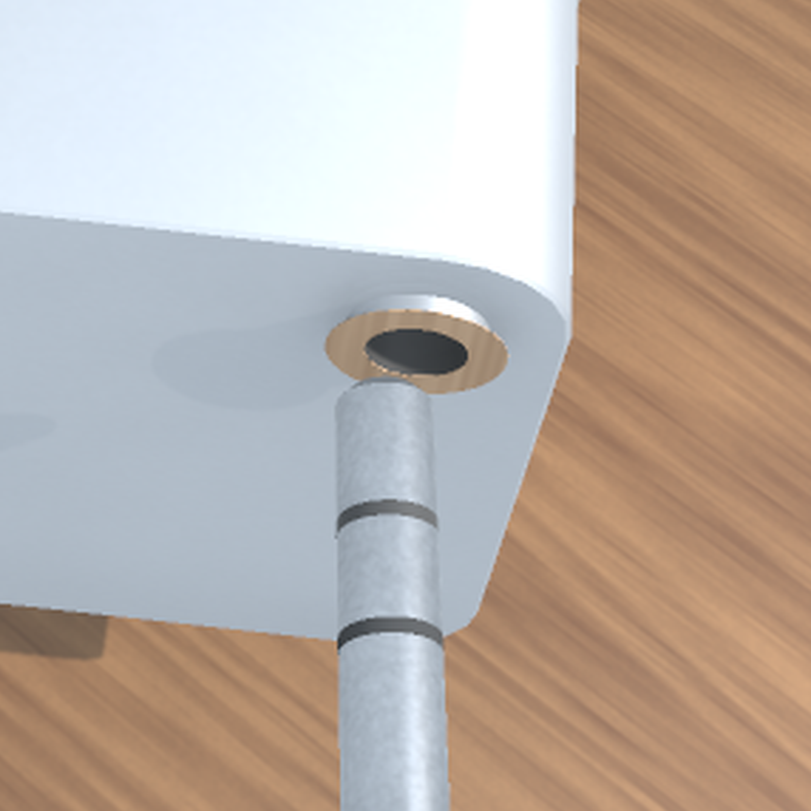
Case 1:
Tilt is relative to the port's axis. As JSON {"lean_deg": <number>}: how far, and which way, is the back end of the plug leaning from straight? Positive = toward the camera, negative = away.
{"lean_deg": 3}
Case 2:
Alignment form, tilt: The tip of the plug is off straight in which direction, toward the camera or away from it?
The tip is off straight by 3° away from the camera.
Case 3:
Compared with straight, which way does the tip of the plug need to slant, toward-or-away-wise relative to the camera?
Toward the camera
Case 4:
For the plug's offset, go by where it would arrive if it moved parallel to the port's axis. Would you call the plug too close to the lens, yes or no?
No
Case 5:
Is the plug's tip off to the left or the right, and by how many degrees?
The left, 5°
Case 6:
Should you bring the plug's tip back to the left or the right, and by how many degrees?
The right, 5°
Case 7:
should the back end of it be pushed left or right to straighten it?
left
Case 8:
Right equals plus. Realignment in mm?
1.9 mm
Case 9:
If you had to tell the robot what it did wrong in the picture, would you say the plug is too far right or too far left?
I'd say it's too far left.
